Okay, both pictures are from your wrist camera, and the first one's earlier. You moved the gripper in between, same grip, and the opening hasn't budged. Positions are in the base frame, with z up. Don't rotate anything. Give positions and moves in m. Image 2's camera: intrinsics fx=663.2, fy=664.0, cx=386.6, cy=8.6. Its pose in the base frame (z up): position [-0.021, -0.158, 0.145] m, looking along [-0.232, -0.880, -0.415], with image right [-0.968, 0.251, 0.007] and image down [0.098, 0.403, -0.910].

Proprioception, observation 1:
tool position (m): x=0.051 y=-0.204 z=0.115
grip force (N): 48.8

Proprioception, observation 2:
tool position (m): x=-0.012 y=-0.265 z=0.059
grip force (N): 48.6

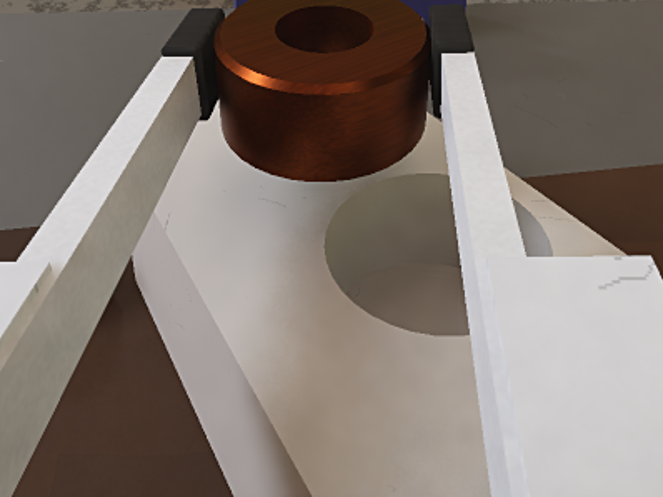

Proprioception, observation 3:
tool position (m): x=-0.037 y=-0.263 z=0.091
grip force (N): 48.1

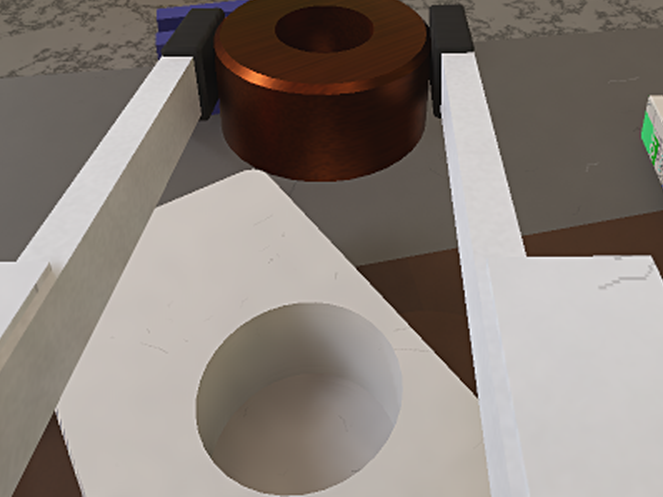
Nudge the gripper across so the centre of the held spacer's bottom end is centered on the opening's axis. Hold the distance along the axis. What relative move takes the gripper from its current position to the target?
x=0.009 y=0.017 z=0.000
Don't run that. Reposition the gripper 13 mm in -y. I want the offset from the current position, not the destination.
x=0.000 y=-0.013 z=0.000
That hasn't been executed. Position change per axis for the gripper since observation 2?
x=-0.025 y=0.002 z=0.032
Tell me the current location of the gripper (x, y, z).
x=-0.037 y=-0.263 z=0.091
